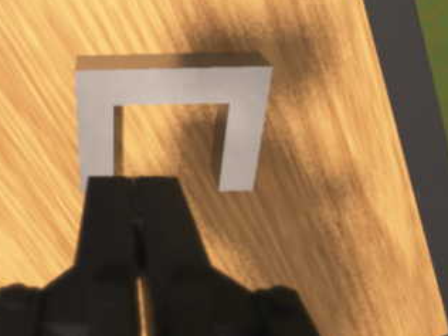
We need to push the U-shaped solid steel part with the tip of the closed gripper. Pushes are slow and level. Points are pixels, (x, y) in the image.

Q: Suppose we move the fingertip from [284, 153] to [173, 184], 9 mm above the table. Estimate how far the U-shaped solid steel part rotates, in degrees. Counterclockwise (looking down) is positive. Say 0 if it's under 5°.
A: -35

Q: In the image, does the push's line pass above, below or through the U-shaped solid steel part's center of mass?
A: Below it

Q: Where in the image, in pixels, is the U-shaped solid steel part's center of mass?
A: [167, 111]

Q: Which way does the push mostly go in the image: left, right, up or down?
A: left
